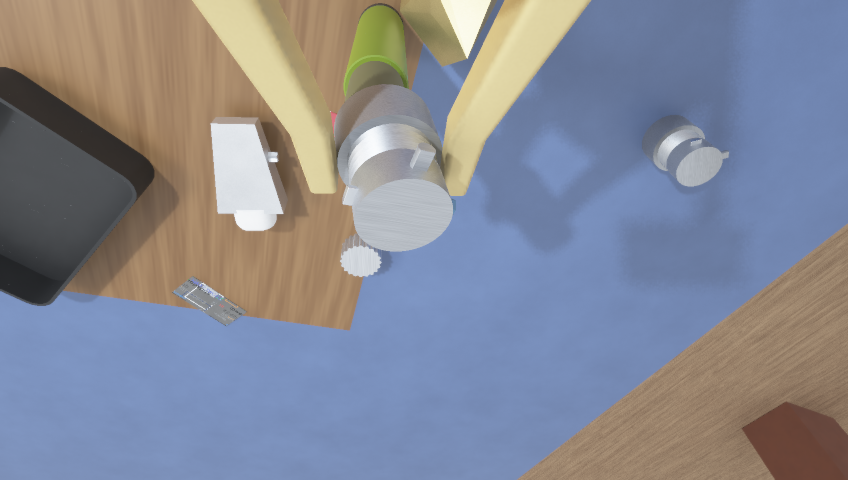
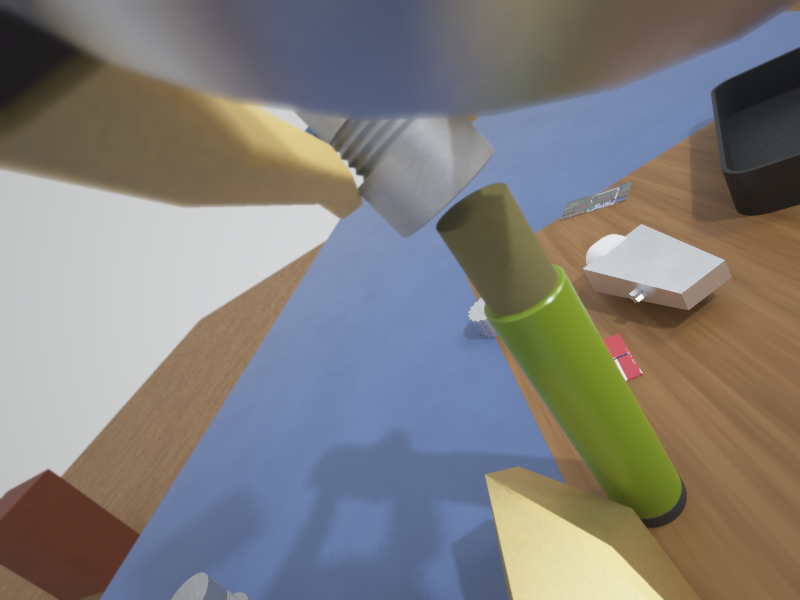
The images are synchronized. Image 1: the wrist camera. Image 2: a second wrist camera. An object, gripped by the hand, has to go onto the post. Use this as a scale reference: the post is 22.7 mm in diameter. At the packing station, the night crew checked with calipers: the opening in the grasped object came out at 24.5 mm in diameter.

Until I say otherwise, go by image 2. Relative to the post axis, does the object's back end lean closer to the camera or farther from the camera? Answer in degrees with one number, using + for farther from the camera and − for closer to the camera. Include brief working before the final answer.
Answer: If it were straight, the object would be seen about 75° from end-on
It's seen about 83° from end-on
Its back end leans 83 - 75 = 8° farther from the camera, so its leading end points closer to the camera
So: 8
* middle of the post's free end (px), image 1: (373, 119)
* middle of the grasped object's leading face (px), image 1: (383, 129)
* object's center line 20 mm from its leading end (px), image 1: (392, 165)
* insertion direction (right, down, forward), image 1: [-0.05, -0.61, 0.79]
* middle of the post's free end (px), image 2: (470, 207)
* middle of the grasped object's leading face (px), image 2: (446, 194)
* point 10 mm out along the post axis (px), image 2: (451, 176)
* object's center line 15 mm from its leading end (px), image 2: (408, 153)
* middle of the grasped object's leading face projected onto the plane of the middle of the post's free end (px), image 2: (459, 214)
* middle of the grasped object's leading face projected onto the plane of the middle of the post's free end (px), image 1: (383, 121)
